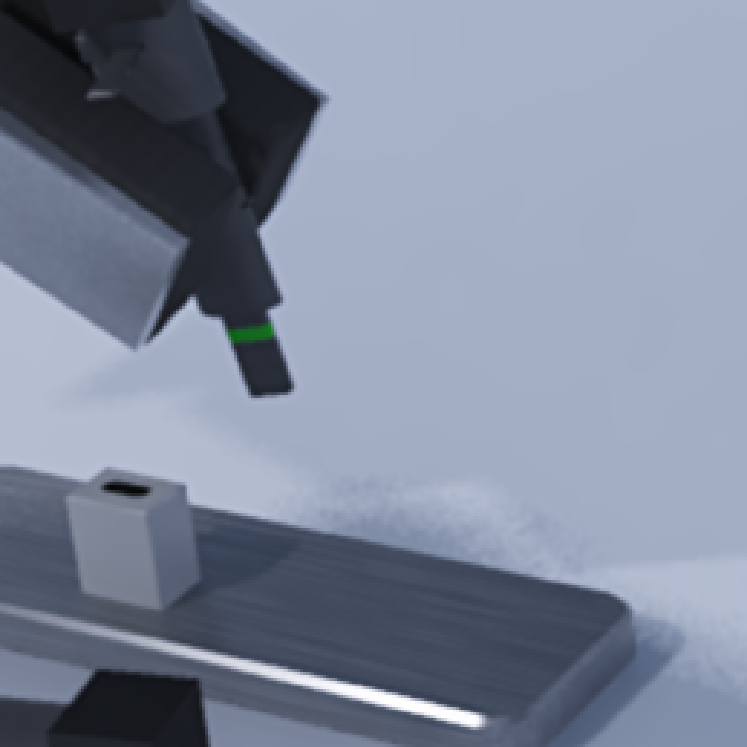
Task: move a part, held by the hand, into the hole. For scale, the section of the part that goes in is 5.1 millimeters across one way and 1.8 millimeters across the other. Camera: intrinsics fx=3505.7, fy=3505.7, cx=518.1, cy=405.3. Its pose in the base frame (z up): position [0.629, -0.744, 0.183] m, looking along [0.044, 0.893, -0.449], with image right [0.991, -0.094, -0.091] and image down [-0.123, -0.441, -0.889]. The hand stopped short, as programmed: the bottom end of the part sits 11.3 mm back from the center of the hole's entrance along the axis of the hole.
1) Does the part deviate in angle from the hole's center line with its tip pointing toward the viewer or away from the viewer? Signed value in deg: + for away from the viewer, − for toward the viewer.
4
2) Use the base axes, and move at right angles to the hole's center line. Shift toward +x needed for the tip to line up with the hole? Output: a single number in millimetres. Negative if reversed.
-16
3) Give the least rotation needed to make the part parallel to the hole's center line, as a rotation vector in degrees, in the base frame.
[-5, 10, 0]
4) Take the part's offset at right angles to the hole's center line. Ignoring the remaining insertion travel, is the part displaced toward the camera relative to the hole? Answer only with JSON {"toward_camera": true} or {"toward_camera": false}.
{"toward_camera": true}
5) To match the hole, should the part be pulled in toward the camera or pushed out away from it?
Pushed out
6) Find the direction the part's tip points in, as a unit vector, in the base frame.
[0.18, 0.08, -0.98]
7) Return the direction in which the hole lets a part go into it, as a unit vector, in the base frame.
[0.00, 0.00, -1.00]
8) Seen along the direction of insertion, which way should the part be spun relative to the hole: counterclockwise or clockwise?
It should be spun clockwise.
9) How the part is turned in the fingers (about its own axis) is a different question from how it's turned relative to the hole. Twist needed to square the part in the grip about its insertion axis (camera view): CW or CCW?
CW
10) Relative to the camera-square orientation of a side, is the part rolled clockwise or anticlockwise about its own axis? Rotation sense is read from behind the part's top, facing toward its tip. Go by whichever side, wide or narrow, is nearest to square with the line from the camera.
Clockwise
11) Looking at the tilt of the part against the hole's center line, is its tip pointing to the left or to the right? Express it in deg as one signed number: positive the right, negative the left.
11
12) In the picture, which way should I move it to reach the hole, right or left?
left
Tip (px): (272, 391)
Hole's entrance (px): (126, 488)
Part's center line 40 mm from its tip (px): (146, 46)
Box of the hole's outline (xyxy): [103, 481, 148, 496]
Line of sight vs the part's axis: 60 degrees
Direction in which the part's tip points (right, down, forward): [0.26, 0.81, 0.52]
